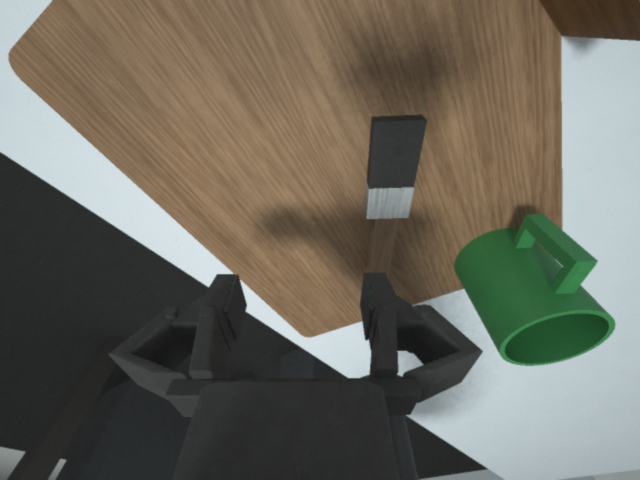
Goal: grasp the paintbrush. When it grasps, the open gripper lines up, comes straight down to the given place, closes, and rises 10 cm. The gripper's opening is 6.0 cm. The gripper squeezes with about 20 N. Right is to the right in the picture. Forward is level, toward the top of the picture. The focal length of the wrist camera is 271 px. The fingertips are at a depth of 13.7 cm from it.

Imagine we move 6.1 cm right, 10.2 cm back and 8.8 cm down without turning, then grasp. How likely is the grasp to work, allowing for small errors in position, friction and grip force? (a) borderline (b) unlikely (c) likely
a

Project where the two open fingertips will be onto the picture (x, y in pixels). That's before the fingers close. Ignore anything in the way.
(341, 289) and (402, 289)

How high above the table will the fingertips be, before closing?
0.7 cm
